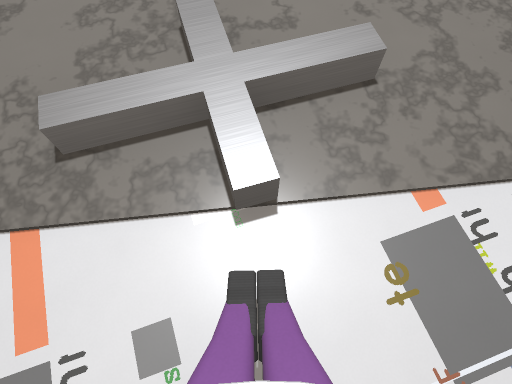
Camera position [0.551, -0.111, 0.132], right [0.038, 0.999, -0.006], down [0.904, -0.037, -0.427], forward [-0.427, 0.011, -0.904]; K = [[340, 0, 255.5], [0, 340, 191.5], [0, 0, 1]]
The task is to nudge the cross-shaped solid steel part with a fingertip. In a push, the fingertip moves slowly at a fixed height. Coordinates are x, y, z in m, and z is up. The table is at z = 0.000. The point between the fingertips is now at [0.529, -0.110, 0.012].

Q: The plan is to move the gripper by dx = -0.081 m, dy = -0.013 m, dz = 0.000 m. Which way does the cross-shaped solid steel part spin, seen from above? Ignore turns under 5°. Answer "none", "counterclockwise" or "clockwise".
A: none

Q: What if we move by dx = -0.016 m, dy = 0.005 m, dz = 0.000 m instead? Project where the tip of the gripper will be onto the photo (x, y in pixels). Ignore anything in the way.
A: [269, 238]
